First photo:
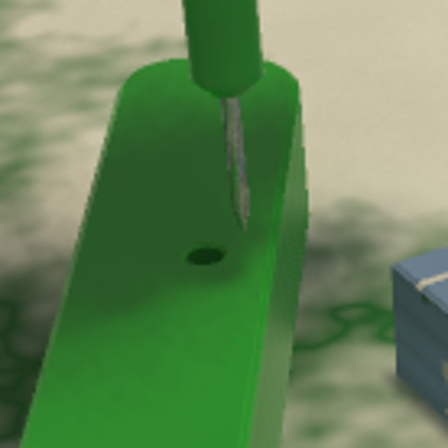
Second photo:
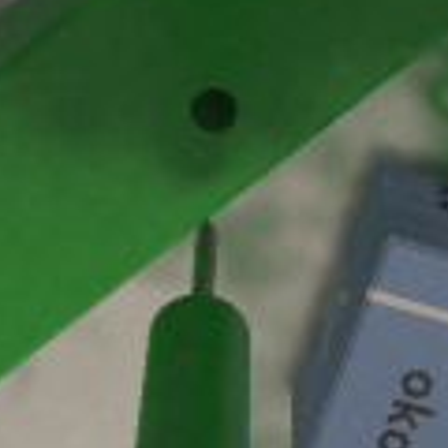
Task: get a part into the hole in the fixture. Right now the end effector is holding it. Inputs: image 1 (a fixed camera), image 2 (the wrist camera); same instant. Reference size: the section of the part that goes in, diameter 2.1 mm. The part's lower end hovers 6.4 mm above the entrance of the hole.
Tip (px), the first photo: [243, 230]
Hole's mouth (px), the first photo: [204, 253]
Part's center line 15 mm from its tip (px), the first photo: [231, 117]
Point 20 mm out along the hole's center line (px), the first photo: [188, 107]
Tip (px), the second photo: [207, 219]
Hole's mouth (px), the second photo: [213, 112]
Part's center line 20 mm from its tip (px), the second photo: [199, 335]
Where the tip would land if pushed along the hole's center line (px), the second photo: [209, 187]
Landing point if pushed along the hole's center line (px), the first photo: [247, 275]
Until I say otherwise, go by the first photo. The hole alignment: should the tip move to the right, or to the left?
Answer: Left
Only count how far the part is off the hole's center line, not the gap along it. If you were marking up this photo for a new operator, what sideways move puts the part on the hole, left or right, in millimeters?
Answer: Left, 5.0 mm
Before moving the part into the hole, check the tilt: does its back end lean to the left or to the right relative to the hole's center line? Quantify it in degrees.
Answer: 0°
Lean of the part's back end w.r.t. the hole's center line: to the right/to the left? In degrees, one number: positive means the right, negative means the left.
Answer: 0
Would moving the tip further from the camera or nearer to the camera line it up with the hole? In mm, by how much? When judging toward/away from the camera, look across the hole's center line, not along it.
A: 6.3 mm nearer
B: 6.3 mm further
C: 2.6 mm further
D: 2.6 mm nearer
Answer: B
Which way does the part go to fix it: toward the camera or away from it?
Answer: Away from the camera, 6.3 mm.
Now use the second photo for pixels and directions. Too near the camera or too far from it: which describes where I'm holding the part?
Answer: Too far from it.
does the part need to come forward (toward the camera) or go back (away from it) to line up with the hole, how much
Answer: forward, 8.0 mm
